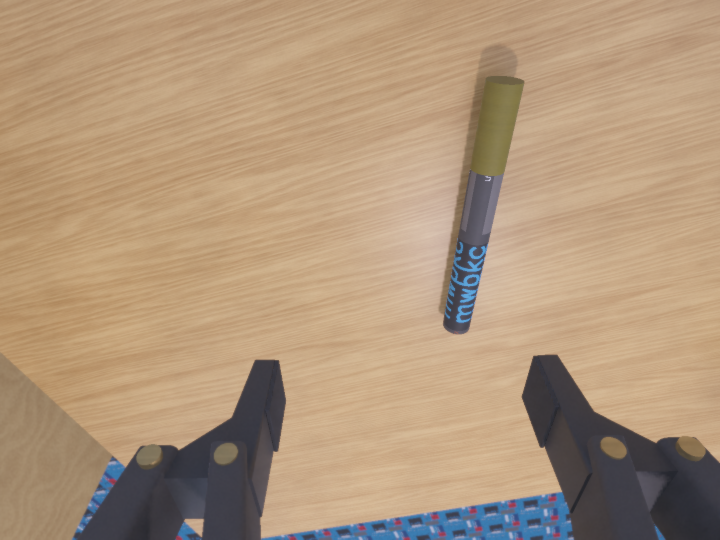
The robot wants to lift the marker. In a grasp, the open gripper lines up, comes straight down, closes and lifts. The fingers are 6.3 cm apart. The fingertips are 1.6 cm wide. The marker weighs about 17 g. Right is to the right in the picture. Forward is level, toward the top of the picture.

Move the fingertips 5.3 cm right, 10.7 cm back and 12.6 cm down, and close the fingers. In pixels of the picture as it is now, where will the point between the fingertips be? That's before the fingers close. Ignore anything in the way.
(462, 337)

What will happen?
The fingers miss it, and close on air.

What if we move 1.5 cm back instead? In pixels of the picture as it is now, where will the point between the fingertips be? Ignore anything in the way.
(401, 415)

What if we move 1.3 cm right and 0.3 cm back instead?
(454, 385)

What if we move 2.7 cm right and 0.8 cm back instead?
(504, 399)

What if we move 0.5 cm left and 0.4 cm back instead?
(384, 388)

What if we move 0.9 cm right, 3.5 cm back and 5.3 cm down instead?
(410, 334)

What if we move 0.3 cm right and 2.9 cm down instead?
(405, 307)
